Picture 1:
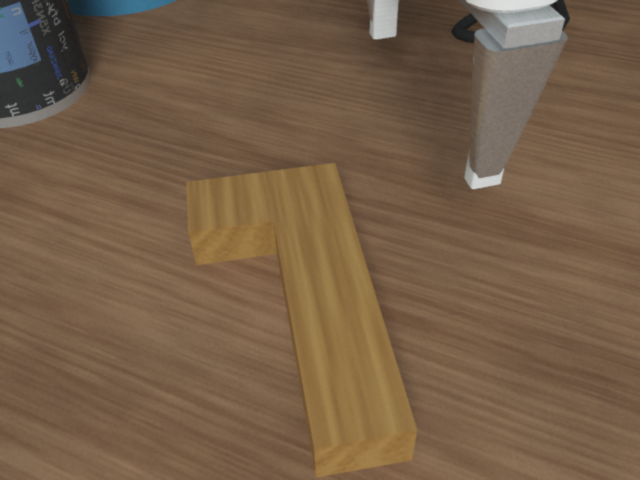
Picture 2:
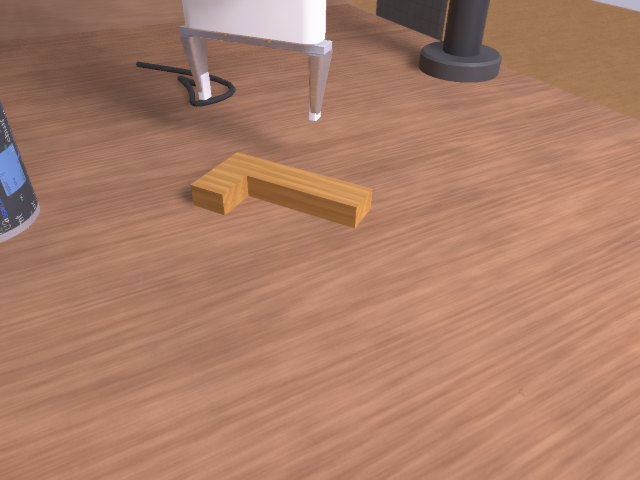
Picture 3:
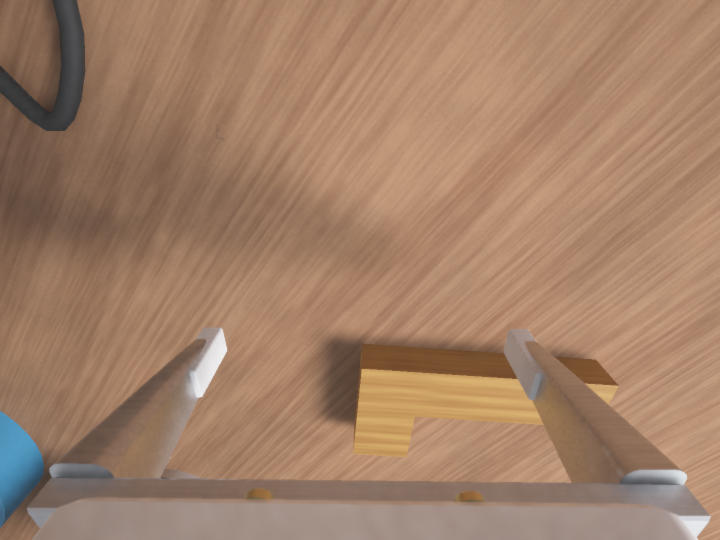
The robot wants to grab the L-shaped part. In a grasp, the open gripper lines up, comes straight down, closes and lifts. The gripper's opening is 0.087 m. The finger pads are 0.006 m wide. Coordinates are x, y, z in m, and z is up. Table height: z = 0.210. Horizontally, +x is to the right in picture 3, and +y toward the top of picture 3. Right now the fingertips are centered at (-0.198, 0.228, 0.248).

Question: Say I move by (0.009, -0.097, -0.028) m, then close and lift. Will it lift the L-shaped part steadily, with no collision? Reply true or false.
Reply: false

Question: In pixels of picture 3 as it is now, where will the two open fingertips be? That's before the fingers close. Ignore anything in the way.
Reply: (294, 458) and (466, 459)

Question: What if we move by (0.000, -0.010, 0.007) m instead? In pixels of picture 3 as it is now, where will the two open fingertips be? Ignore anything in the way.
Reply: (222, 379) and (507, 381)

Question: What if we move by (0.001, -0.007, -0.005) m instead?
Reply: (238, 345) and (498, 346)

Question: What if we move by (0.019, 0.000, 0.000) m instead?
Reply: (287, 339) and (568, 341)

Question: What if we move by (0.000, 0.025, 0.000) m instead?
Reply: (209, 267) and (522, 267)
